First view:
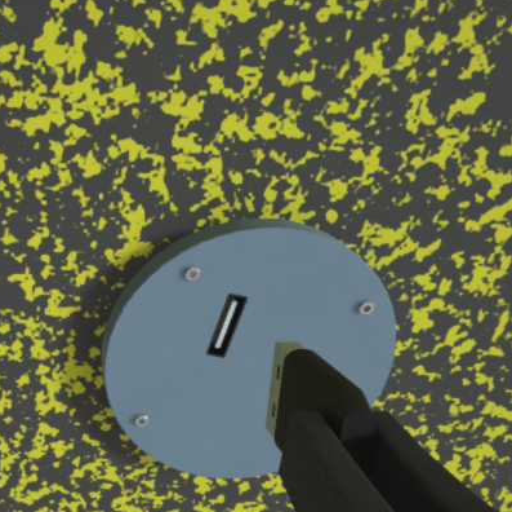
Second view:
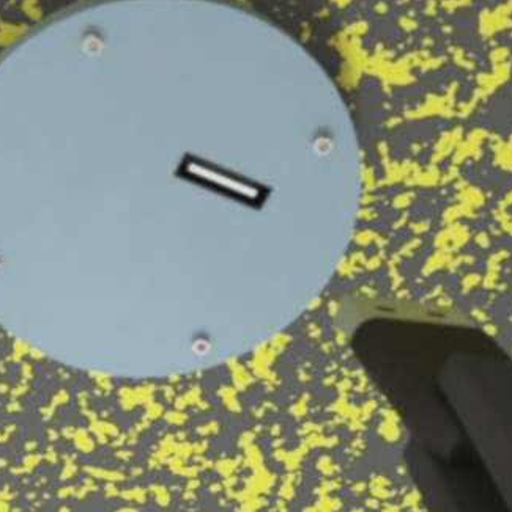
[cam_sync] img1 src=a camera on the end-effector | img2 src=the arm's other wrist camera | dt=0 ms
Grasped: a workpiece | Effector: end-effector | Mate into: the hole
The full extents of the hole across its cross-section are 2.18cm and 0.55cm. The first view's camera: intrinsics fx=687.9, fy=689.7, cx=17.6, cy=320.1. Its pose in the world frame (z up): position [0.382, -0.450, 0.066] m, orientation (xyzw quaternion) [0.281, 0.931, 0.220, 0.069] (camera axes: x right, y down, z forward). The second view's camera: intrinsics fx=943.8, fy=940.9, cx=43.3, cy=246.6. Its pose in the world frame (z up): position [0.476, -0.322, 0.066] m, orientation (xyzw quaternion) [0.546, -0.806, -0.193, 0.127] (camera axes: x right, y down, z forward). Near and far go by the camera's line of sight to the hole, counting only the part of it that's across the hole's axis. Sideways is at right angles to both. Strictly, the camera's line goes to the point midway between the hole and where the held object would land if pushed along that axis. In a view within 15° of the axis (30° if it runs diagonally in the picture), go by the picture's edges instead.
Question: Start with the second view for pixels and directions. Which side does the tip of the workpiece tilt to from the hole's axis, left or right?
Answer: Left

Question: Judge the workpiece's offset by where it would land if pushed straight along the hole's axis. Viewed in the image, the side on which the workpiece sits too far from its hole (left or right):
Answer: Right

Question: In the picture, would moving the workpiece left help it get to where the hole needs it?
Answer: Yes

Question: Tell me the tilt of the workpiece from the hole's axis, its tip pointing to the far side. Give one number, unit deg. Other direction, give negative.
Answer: -7

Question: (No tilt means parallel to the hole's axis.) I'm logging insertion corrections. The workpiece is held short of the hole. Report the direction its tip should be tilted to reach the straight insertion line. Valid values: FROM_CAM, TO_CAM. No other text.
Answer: FROM_CAM

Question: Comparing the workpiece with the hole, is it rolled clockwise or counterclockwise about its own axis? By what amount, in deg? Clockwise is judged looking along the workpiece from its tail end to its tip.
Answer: Counterclockwise, 12°

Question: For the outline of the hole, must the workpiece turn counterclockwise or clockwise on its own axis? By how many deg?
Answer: Clockwise, 12°

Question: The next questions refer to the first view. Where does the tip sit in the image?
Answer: [280, 385]

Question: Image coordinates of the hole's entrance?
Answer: [226, 326]

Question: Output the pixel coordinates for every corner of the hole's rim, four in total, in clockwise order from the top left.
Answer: [229, 294], [246, 298], [223, 356], [207, 353]

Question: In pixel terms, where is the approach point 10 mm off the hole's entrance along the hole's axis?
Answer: [235, 340]

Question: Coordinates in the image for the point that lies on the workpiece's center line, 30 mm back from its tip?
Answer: [340, 446]

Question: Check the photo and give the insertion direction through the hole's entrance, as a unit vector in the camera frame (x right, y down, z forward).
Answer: [0.01, -0.45, 0.89]

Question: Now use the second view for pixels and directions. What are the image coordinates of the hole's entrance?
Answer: [223, 181]

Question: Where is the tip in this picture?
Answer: [394, 311]

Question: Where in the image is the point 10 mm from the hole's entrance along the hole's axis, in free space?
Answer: [230, 199]

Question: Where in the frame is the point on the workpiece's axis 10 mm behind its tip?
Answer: [423, 346]

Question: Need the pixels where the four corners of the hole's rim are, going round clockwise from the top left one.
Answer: [186, 153], [270, 189], [259, 209], [175, 174]

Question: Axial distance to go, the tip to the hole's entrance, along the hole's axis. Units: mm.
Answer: 63.2 mm

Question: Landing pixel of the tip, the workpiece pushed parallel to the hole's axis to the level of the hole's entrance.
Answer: [303, 170]

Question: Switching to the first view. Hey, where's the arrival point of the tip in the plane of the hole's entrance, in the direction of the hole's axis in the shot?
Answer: [213, 278]
